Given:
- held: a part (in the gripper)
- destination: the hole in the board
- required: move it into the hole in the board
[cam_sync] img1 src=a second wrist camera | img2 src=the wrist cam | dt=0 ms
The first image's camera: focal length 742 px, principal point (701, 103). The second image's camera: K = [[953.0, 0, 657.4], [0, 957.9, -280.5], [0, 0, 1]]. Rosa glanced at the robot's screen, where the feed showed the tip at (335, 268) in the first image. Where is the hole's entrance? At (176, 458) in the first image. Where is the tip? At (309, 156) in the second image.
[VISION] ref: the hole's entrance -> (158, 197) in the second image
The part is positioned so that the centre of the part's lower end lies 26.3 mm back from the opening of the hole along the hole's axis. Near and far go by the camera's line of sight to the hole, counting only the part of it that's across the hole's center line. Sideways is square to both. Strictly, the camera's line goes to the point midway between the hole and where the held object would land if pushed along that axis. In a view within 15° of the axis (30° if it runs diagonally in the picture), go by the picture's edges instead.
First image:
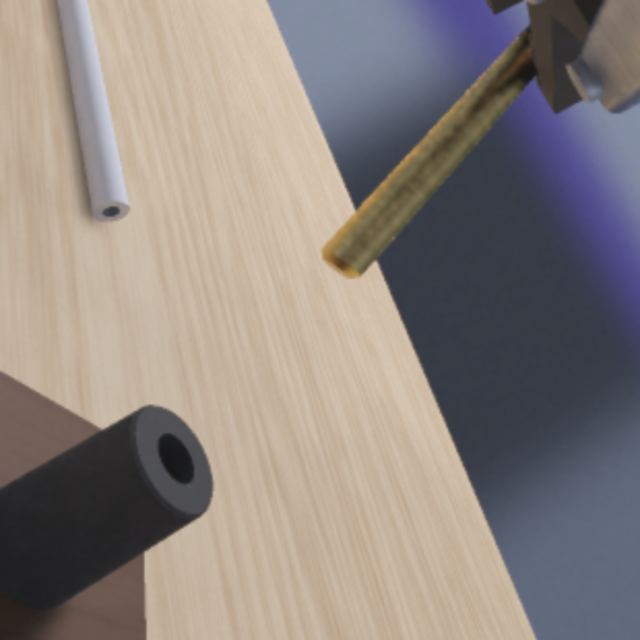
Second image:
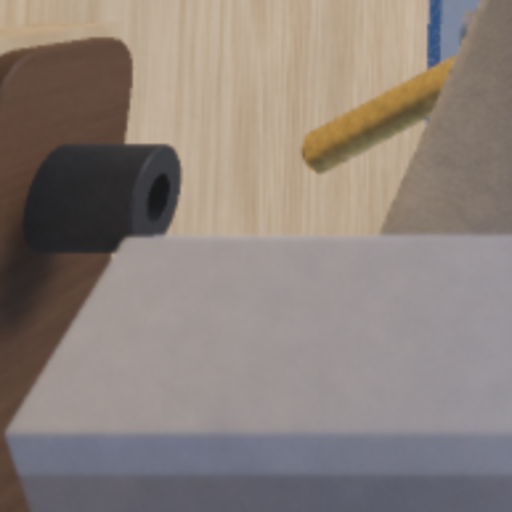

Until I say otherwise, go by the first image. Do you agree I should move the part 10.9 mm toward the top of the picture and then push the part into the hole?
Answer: No. That move goes the wrong way. Tilt the part's tail end 22 degrees toward the bottom of the picture and 17 degrees to the near side, pivoting on its tip. Move the part 10.9 mm toward the bottom of the picture. Then guide it straight in.
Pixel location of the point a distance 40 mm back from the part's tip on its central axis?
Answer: (515, 68)
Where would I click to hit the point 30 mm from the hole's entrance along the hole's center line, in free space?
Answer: (402, 322)
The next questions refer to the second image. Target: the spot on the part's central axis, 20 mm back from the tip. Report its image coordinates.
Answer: (426, 94)
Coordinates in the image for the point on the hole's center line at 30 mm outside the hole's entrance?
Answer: (346, 198)
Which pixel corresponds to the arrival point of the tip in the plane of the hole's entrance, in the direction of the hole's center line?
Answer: (138, 156)
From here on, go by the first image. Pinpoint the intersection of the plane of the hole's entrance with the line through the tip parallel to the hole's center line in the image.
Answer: (132, 383)
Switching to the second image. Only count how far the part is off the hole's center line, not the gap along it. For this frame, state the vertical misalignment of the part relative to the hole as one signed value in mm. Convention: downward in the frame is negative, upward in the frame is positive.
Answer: +5.8 mm
